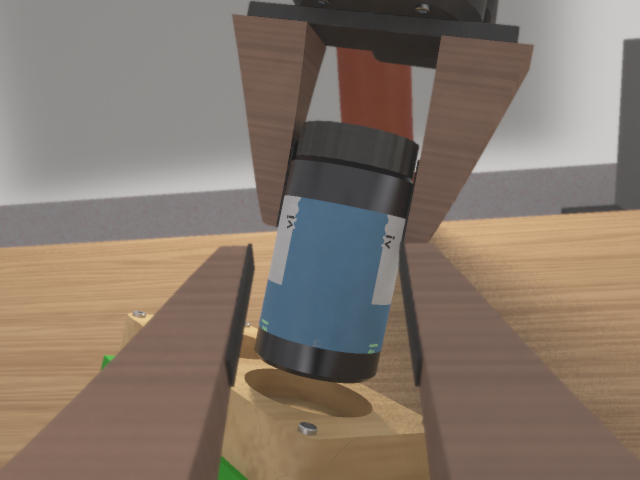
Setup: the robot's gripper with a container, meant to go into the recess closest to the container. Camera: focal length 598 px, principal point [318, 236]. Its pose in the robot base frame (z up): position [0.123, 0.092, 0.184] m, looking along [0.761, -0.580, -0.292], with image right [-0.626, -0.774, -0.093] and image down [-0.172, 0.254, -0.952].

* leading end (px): [314, 364]
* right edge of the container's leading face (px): [369, 376]
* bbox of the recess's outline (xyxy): [244, 368, 372, 417]
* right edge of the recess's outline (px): [372, 407]
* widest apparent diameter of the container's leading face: 113 px
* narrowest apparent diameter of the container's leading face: 26 px
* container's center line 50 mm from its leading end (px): [341, 230]
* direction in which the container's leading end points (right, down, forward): [-0.20, 0.98, 0.02]
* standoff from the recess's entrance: 1.01 cm
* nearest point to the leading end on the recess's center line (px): [315, 364]
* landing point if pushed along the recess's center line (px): [307, 391]

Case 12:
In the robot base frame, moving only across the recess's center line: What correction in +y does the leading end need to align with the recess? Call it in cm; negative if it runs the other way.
-0.10

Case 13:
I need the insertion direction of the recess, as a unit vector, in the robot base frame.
[0.00, 0.42, -0.91]

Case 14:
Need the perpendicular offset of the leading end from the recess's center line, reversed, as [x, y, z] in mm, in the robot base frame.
[0.7, -1.0, -0.5]

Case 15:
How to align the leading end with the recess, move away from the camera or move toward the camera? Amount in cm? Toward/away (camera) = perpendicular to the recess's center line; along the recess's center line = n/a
away, 0.13 cm

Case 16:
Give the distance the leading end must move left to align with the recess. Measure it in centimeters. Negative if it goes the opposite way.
-0.04

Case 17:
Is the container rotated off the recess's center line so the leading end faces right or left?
right

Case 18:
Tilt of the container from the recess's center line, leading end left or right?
right

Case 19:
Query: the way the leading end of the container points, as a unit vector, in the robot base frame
[-0.03, 0.39, -0.92]
